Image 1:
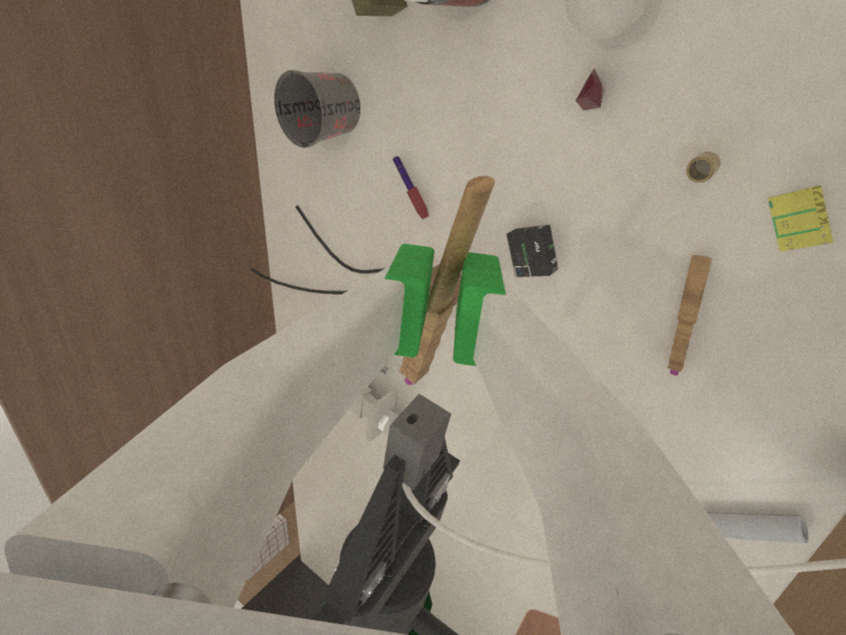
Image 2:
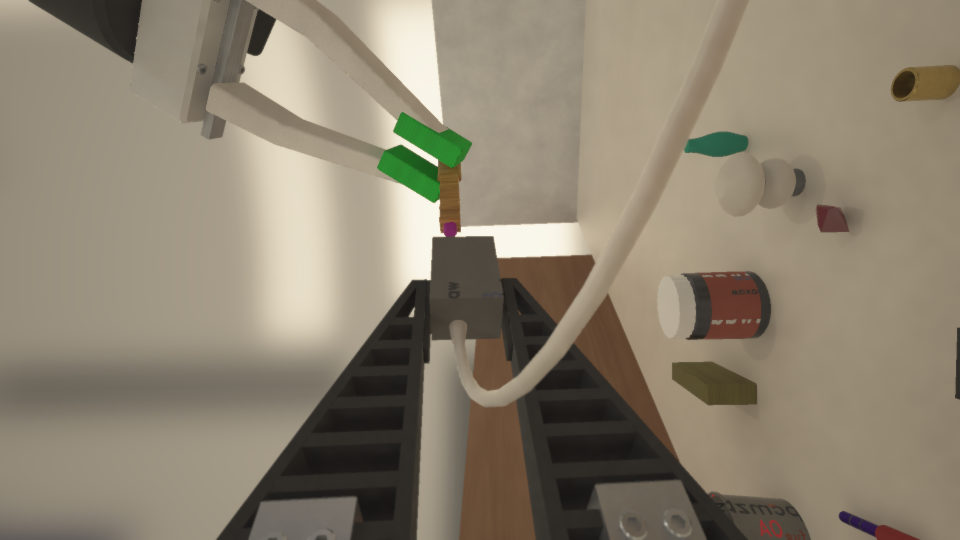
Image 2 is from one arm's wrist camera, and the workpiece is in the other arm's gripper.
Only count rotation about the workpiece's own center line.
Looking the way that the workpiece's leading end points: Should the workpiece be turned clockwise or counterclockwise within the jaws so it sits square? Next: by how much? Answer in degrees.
counterclockwise, 31°
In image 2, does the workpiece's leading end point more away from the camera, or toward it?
toward
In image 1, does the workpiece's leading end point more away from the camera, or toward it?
away
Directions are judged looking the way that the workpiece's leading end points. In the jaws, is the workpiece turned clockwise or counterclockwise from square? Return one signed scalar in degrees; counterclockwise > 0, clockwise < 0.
-31
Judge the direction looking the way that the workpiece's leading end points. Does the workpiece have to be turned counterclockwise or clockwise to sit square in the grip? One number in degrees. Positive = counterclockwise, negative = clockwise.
31
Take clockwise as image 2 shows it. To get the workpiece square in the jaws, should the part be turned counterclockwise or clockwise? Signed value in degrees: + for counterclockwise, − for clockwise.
-31
